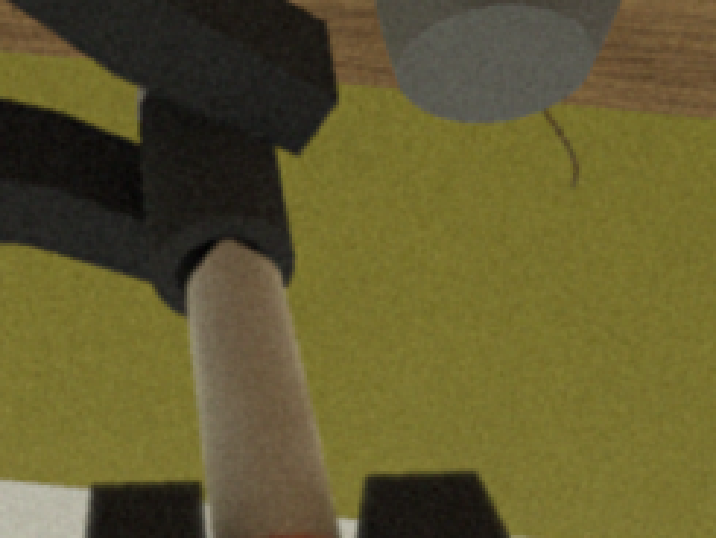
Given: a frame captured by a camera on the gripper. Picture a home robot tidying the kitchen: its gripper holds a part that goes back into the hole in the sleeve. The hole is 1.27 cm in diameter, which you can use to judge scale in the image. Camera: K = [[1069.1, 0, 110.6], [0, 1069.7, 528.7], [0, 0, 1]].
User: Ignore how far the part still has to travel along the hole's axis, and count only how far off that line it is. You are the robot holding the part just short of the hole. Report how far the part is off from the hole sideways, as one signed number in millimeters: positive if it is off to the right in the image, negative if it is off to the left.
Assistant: +0.9 mm

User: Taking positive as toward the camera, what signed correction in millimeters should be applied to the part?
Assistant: -4.5 mm

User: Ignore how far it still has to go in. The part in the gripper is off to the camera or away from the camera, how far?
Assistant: To the camera, 4.5 mm.

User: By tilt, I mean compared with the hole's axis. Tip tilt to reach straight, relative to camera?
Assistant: 14° toward the camera.

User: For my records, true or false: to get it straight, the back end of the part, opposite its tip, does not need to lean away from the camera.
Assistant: False

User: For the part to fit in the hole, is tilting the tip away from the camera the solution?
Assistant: No
